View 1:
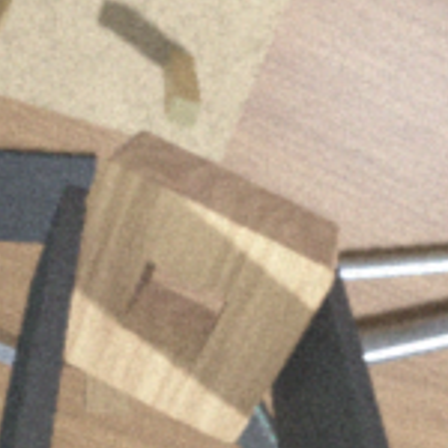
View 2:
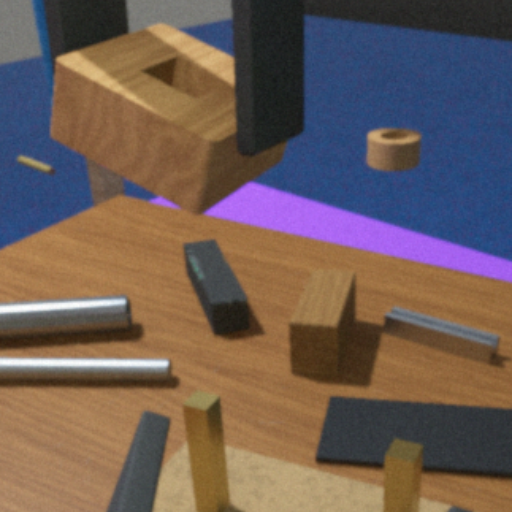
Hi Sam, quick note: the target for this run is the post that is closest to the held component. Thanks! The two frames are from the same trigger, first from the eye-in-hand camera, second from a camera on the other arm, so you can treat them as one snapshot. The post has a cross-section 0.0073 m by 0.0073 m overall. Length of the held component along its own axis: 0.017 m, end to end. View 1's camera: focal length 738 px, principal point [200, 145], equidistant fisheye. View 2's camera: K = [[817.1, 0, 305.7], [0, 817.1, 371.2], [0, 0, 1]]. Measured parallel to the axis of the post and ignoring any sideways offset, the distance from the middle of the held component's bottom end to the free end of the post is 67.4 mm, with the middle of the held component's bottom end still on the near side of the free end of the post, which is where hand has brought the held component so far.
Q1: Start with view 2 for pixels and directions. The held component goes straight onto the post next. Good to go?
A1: No. Swing the held component's rear end 15.3° left and 12.5° farther from the camera, pivoting on its leading end. Then push it straight on.
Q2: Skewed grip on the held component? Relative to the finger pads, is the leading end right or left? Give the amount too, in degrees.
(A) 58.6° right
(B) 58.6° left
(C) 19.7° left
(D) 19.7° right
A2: C
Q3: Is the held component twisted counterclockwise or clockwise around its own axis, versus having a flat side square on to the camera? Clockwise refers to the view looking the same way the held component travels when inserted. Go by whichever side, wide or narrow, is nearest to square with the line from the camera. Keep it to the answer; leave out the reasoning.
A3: Clockwise
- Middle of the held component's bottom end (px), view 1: [198, 266]
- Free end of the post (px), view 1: [183, 112]
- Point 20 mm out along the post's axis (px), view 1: [186, 147]
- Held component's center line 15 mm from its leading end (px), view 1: [174, 308]
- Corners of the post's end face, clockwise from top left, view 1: [174, 96], [201, 104], [191, 129], [165, 120]
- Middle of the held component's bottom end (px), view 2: [172, 148]
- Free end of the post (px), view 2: [201, 400]
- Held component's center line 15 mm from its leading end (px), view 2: [184, 84]
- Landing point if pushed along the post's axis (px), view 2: [201, 400]
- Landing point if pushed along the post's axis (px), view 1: [183, 112]
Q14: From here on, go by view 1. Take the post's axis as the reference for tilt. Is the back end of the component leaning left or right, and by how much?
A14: Left, 17.0°
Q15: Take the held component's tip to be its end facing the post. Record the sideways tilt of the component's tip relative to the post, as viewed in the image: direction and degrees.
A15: Right, 17.0°
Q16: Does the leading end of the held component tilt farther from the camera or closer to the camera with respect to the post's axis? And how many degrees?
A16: Farther, 9.9°
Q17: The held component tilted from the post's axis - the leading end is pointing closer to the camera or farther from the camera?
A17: Farther
